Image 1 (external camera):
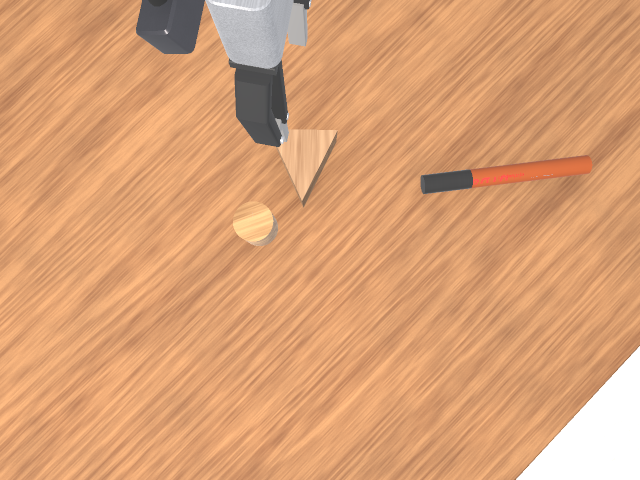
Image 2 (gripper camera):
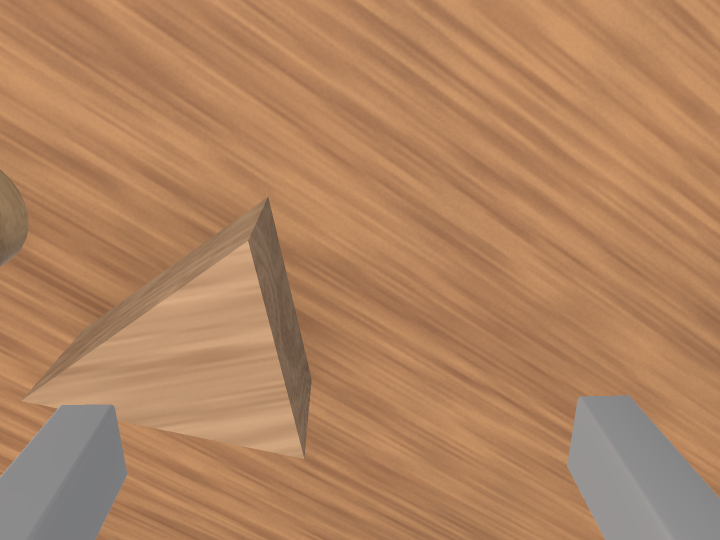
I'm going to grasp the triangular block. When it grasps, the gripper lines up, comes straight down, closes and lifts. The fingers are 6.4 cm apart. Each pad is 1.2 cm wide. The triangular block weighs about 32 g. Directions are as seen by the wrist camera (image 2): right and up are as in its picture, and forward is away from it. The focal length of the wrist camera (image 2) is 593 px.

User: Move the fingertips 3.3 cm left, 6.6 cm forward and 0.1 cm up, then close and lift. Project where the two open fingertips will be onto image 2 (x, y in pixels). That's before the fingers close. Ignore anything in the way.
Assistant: (95, 361) and (349, 357)

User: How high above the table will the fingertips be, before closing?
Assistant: 1.4 cm

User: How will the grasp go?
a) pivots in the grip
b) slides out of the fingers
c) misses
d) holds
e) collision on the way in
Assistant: e
